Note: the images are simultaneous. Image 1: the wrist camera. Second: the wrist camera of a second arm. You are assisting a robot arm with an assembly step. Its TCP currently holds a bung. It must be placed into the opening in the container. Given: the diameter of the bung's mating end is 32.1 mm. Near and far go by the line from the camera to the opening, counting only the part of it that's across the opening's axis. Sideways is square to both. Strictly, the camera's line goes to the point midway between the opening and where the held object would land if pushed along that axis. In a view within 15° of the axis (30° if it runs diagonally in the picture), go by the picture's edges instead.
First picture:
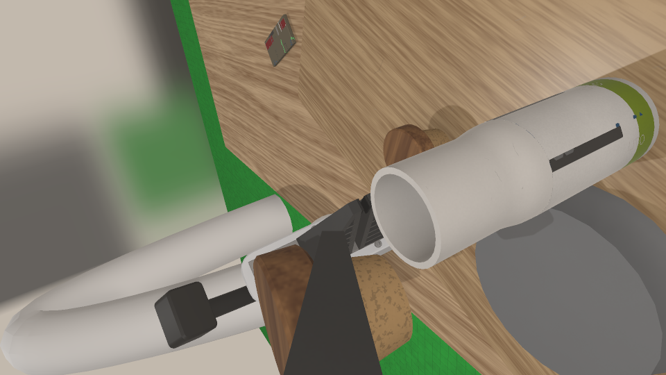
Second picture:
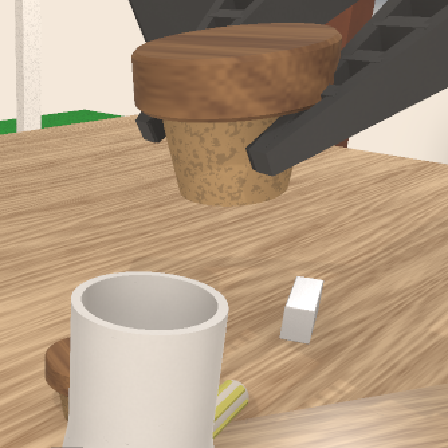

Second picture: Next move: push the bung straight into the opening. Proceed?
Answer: No. Swing the bung's back end 7° to the right and 5° away from the viewer, pivoting on its leading end. Shift the bung 17 mm to the left and 17 mm toward the viewer. Then guide it straight in.
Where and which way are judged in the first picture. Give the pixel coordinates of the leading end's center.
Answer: (388, 297)
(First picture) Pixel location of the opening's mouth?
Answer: (402, 218)
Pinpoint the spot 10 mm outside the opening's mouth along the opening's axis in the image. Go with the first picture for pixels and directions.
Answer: (379, 229)
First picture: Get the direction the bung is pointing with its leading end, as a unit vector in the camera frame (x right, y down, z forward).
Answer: [0.92, -0.24, 0.31]
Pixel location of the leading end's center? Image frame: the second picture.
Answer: (232, 186)
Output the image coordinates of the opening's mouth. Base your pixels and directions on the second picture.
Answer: (149, 300)
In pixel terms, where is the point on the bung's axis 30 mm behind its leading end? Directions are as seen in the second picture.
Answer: (233, 57)
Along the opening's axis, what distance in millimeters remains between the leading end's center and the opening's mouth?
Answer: 25 mm
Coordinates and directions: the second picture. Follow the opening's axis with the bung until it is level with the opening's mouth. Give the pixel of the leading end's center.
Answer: (221, 280)
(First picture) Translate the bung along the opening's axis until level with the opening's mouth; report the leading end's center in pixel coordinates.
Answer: (451, 262)
